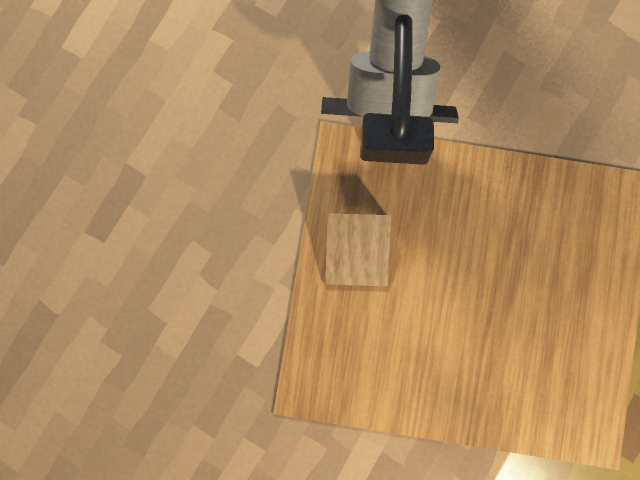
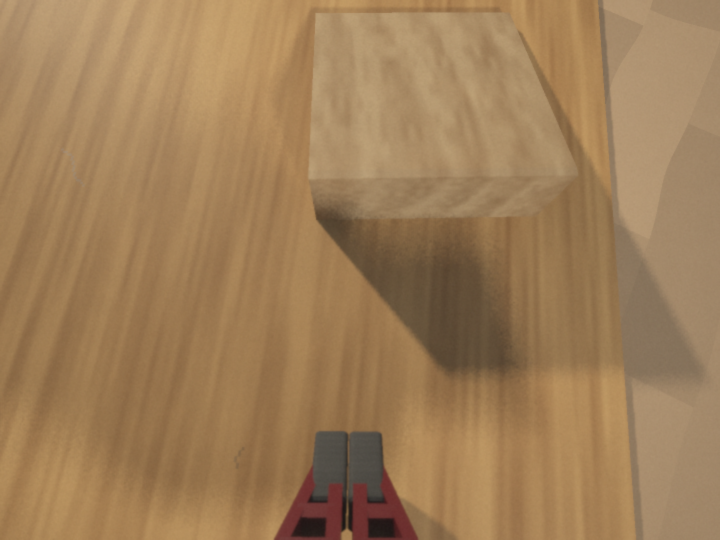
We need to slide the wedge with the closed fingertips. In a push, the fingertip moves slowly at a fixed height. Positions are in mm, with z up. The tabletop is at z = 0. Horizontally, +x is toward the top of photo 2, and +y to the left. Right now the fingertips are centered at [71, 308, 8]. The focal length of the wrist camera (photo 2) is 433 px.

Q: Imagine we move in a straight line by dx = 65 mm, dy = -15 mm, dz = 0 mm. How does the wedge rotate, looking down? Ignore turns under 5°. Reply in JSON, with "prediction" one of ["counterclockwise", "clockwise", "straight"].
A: {"prediction": "straight"}

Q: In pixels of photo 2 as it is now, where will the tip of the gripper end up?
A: [411, 172]
